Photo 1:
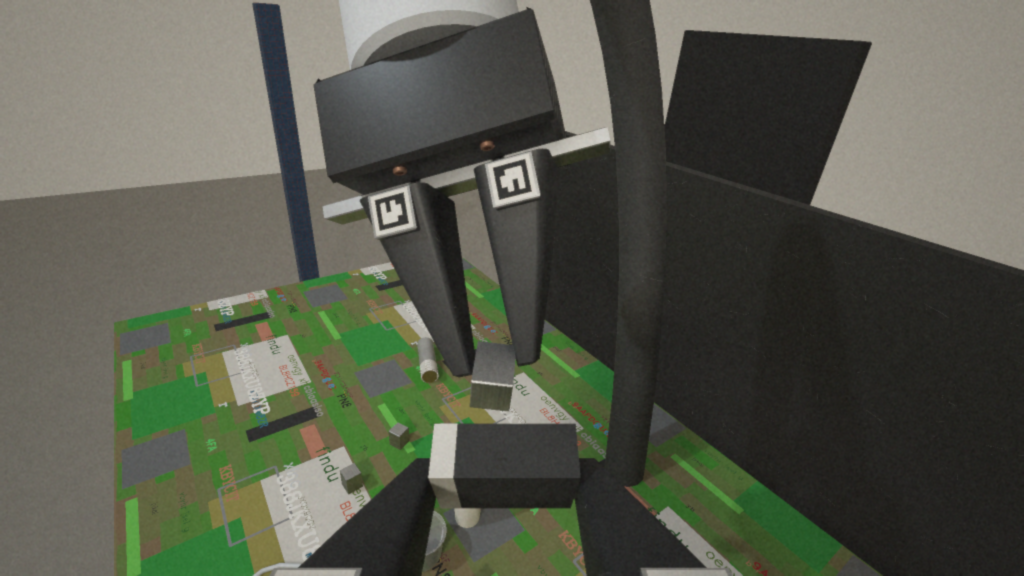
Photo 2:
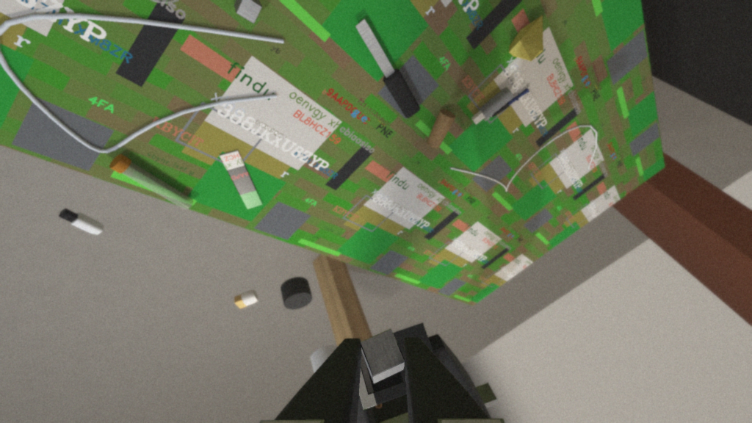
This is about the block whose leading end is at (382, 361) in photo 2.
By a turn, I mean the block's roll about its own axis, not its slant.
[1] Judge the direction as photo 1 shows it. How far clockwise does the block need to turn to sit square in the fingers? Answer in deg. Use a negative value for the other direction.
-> -23
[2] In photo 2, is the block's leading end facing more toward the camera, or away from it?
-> away
